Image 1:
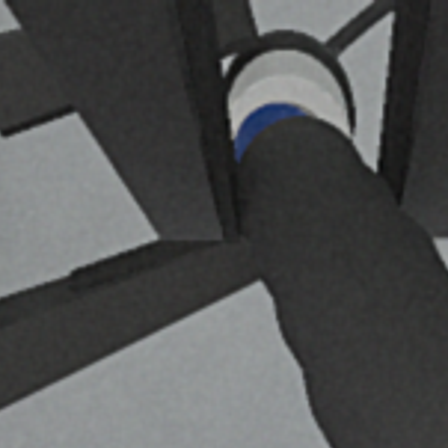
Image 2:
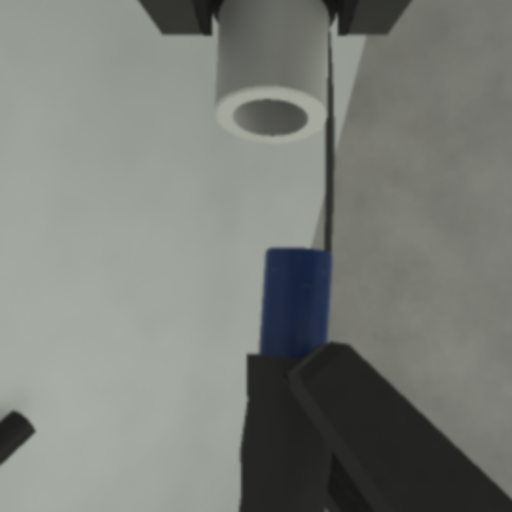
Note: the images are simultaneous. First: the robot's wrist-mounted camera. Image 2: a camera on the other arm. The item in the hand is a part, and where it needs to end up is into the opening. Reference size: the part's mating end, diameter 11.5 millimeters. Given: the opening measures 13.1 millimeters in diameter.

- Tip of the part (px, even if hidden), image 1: (277, 154)
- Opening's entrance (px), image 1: (287, 153)
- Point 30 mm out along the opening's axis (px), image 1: (287, 218)
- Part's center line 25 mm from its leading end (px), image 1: (312, 214)
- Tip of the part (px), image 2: (299, 251)
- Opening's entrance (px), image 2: (270, 118)
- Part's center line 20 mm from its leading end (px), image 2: (291, 370)
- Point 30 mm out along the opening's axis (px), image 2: (264, 288)
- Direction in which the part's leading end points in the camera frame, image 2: [0.07, -1.00, 0.00]
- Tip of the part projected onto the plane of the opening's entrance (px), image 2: (302, 121)
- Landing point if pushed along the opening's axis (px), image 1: (278, 109)
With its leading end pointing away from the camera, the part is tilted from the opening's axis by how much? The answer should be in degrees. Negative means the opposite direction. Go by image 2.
-8.8
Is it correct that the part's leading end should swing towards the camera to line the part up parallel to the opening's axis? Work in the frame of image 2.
No
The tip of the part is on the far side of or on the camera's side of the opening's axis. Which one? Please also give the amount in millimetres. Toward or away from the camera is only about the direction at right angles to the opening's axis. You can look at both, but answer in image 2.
0.5 mm to the far side
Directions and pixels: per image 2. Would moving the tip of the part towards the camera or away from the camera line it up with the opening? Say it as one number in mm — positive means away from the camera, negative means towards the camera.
-0.5
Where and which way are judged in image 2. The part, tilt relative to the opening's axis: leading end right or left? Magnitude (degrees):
2.0° right
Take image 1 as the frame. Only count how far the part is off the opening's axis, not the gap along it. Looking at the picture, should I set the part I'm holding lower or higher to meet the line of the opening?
lower
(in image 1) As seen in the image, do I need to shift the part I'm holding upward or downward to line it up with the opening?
downward
